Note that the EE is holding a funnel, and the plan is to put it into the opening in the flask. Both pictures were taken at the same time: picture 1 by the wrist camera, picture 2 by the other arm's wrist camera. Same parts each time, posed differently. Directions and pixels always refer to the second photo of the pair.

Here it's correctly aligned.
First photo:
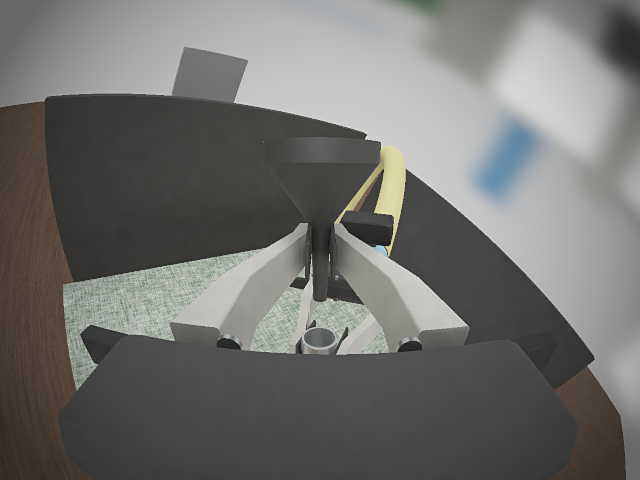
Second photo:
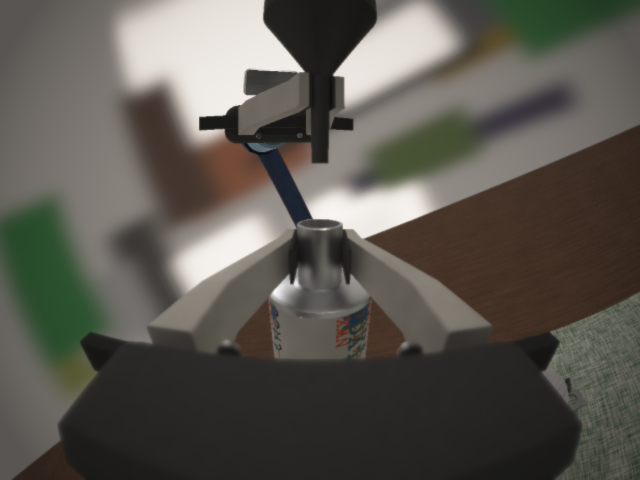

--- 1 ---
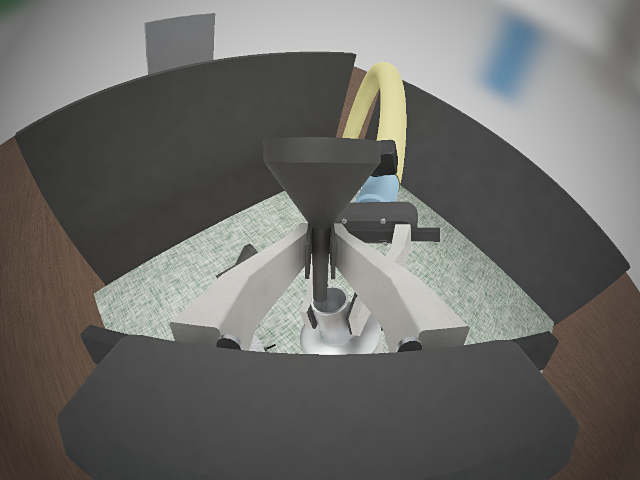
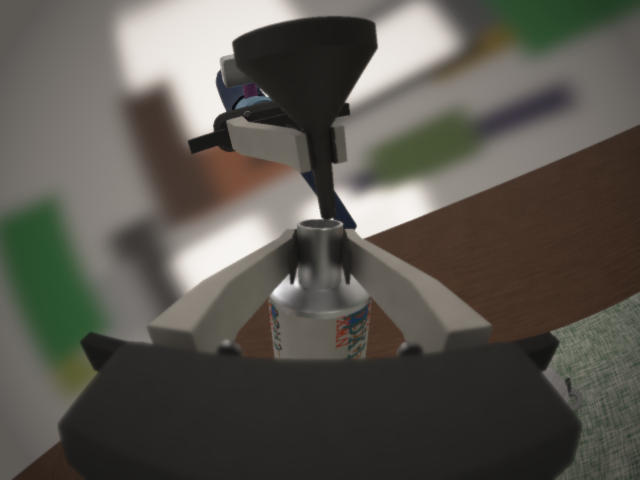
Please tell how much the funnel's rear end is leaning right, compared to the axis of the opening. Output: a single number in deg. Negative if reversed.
-6.8
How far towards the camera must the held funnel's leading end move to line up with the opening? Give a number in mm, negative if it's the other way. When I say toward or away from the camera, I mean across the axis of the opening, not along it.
2.8
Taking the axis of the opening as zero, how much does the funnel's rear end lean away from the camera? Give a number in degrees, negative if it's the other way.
-19.5
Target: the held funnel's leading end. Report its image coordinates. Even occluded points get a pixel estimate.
(328, 215)
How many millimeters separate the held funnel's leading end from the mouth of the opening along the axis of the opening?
3.5 mm

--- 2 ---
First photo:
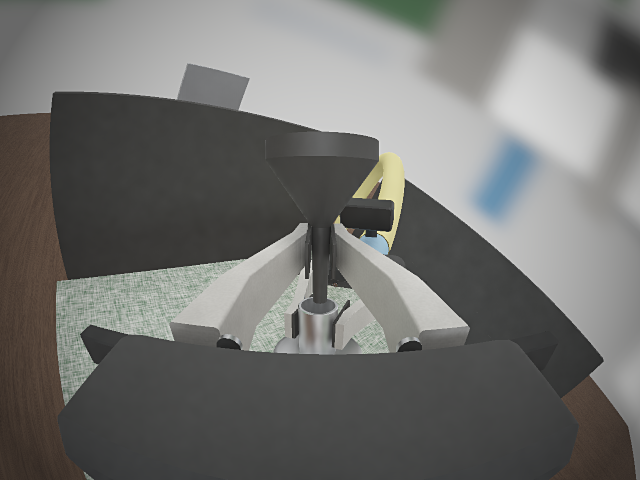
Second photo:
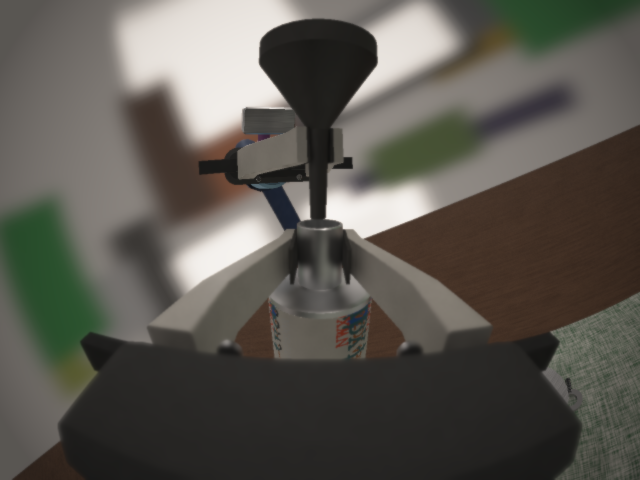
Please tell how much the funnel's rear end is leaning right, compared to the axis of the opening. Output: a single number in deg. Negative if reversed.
0.0
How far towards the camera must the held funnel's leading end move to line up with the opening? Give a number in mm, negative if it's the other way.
-0.4
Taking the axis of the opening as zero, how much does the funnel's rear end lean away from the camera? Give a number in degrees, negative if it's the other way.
0.0
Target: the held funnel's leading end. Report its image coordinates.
(318, 217)
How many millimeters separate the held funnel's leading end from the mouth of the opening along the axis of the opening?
2.9 mm
